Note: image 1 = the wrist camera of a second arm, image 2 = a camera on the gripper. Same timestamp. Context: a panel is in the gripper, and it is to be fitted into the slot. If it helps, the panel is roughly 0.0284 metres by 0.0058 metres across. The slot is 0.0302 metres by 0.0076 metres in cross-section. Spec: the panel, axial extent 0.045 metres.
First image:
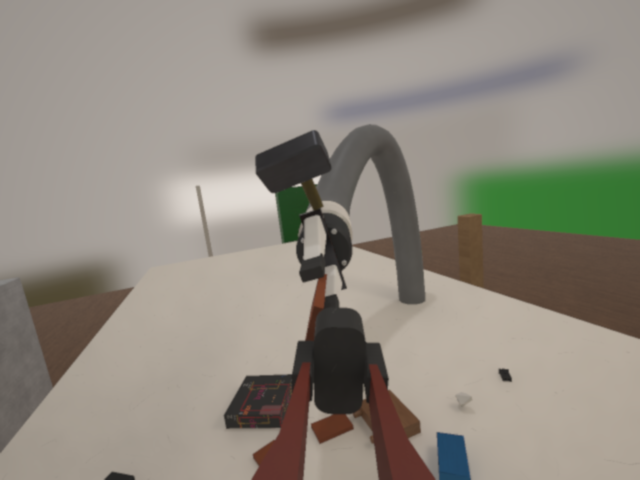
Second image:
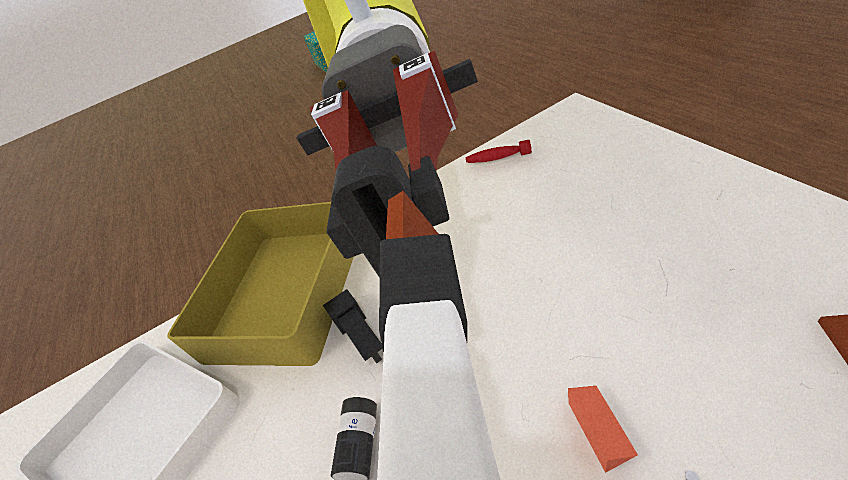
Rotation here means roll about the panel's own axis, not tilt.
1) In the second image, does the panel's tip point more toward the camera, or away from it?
Away
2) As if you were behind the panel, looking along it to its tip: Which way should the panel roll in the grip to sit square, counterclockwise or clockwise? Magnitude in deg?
Clockwise, 31°
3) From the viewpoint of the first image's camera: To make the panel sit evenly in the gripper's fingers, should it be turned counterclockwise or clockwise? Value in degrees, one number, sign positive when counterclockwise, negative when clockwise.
31
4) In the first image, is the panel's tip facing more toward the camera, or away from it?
Toward
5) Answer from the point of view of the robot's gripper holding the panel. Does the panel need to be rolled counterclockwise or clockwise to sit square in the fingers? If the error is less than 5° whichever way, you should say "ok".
Clockwise
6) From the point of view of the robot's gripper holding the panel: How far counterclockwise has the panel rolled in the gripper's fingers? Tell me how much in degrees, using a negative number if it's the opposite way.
31
